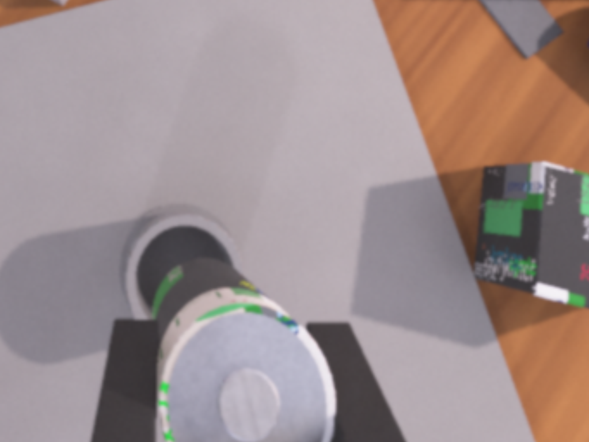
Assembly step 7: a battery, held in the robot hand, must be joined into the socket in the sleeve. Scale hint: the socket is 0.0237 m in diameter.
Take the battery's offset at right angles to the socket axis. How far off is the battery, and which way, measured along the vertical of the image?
3.5 mm toward the bottom
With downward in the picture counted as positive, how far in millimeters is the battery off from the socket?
+3.5 mm
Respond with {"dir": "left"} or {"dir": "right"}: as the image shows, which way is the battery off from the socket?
{"dir": "right"}
